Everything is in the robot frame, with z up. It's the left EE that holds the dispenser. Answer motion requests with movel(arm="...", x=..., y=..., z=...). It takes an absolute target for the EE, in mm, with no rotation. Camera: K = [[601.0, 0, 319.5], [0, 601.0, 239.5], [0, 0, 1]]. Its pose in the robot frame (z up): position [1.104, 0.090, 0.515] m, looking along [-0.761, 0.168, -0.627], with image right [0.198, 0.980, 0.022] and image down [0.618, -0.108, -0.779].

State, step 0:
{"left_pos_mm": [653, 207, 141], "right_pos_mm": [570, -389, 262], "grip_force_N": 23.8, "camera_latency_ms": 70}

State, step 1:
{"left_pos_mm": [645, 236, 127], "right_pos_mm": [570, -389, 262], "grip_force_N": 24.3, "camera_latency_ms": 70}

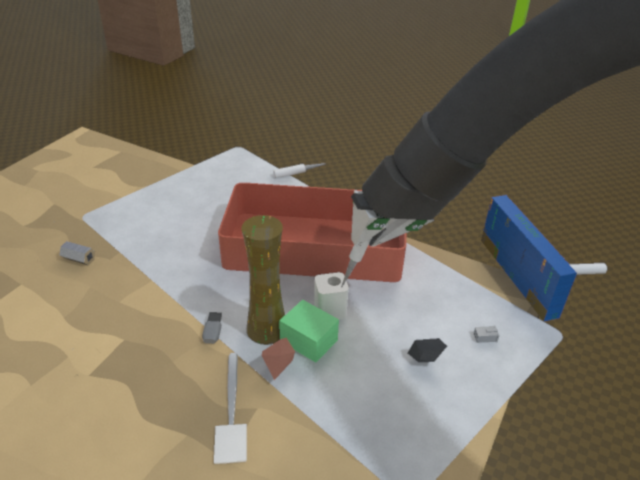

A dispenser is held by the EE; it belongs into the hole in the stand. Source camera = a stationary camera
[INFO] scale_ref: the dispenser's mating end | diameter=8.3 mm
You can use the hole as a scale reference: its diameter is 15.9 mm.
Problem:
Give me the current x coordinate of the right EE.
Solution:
570
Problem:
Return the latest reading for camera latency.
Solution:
70 ms
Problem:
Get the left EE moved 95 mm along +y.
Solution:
movel(arm="left", x=645, y=331, z=127)
